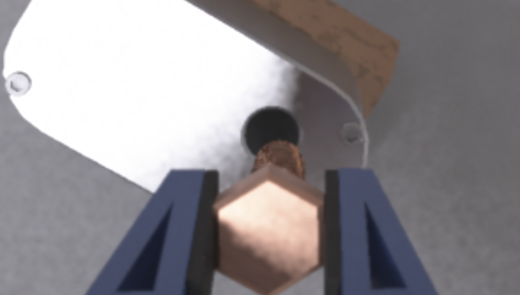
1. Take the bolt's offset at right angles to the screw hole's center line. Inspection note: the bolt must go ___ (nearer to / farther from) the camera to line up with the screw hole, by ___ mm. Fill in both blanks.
Nearer to, 2 mm

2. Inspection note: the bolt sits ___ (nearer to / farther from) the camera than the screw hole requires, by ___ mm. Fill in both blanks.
Farther from, 2 mm

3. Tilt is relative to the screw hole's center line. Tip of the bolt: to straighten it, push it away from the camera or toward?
Toward

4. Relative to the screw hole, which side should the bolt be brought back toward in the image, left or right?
Left

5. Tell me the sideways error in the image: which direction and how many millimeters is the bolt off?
Right, 2 mm

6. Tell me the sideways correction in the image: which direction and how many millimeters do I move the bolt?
Left, 2 mm
